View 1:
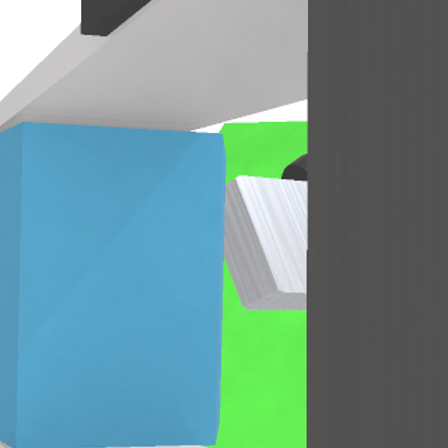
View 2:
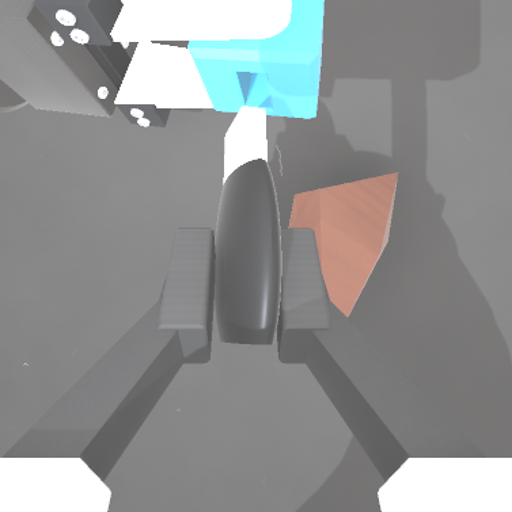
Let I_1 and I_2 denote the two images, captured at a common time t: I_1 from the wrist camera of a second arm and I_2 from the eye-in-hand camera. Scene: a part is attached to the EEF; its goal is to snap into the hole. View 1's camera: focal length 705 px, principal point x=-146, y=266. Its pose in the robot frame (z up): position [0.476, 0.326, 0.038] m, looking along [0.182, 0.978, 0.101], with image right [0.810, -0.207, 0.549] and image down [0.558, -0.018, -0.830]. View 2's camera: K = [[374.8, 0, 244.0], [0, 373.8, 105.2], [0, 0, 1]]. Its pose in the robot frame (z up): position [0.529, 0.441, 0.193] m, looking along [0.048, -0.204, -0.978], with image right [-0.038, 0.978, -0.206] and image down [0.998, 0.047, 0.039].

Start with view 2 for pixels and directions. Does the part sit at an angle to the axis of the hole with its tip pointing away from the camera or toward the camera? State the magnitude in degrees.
away, 2 degrees

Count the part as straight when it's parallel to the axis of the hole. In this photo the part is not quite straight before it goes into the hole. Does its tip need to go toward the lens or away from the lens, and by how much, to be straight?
Toward the lens, 2°

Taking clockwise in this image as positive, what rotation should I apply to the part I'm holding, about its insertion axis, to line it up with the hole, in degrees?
-25°

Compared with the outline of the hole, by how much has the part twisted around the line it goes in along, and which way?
Clockwise, 25°.

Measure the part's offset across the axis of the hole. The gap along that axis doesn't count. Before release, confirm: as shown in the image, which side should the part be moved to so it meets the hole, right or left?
Right

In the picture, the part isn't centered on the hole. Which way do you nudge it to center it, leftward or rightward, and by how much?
Rightward, 1.4 mm

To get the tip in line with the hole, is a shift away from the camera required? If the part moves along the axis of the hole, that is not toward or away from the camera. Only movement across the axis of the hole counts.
yes

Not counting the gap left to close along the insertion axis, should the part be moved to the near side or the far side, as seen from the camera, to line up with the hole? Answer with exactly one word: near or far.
far

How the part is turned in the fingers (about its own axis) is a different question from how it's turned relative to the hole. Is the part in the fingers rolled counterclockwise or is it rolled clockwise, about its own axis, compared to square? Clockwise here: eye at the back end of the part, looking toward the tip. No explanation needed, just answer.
clockwise
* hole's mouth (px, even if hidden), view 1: x=145, y=293
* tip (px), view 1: x=238, y=241
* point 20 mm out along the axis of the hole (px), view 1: x=265, y=295
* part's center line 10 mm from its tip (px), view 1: x=286, y=244
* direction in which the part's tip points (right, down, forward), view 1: [-0.94, -0.02, -0.35]
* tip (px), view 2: x=243, y=122
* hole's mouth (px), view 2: x=254, y=92
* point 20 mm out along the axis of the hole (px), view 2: x=244, y=146
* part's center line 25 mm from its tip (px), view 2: x=243, y=205
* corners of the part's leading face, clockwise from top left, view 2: x=242, y=105, x=264, y=109, x=245, y=136, x=225, y=133
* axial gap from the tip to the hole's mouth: 15.5 mm
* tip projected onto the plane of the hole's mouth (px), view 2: x=252, y=79
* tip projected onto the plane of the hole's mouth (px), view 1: x=145, y=239

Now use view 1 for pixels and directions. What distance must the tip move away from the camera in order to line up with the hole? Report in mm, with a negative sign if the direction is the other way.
-0.4
